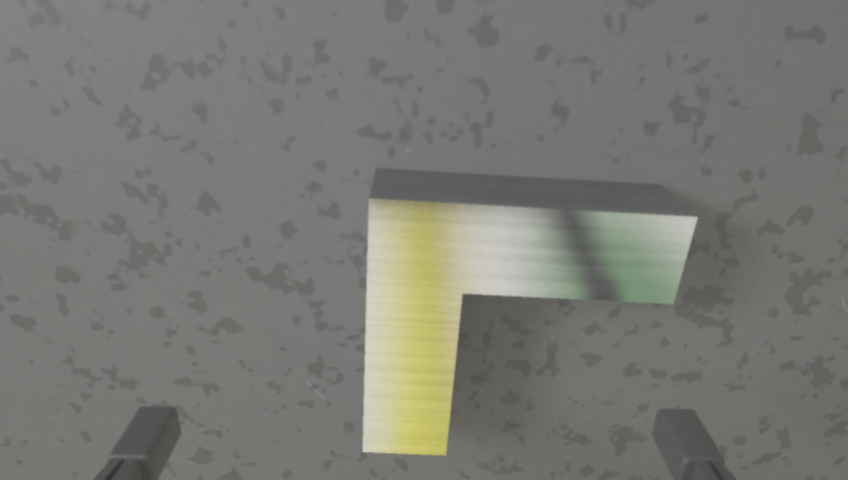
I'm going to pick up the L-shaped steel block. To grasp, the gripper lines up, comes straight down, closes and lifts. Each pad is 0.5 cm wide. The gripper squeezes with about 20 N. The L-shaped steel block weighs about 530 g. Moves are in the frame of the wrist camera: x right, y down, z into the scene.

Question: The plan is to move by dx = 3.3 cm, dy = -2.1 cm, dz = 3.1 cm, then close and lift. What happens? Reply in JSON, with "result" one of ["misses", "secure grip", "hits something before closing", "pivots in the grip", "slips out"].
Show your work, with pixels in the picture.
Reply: Open fingertips: [350, 309] and [732, 311]
Their height above the table: 1.1 cm
Way in: clear.
The fingers overlap it by 1.1 cm from their tips.
Width at the pads: 2.3 cm
Once gripped, the pads press on it about 5° from head-on.
Weight: about 530 g
Center of mass: [472, 285], 1.8 cm horizontally from the middle of where it's gripped
The pads can hold that.
Answer: {"result": "secure grip"}
